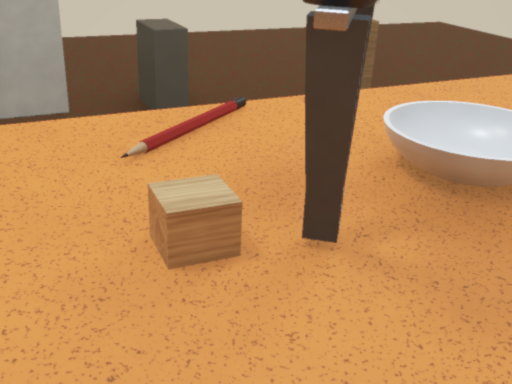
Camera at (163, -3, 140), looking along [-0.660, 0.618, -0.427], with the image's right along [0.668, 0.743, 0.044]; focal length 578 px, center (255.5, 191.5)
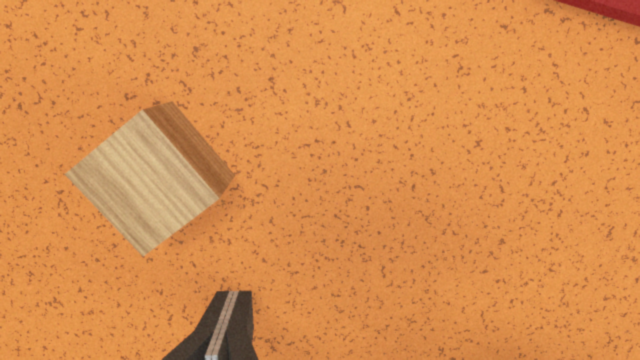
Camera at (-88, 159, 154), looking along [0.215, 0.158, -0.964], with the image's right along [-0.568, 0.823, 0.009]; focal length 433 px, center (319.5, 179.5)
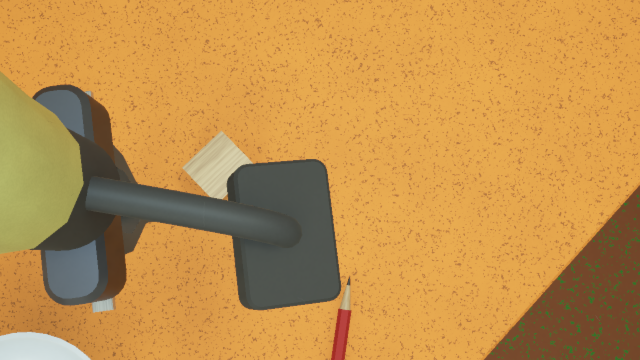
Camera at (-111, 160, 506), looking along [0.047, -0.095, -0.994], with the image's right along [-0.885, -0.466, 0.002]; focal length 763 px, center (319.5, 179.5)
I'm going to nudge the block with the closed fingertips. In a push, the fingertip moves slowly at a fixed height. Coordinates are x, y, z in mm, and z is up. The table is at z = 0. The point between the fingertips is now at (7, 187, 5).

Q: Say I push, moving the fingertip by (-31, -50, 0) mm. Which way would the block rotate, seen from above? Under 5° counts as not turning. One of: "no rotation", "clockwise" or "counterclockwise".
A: clockwise

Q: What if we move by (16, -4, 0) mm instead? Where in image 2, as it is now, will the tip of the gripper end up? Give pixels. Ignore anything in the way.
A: (206, 334)

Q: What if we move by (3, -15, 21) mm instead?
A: (181, 327)

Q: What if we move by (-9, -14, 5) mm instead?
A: (214, 280)

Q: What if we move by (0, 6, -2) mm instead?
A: (250, 314)
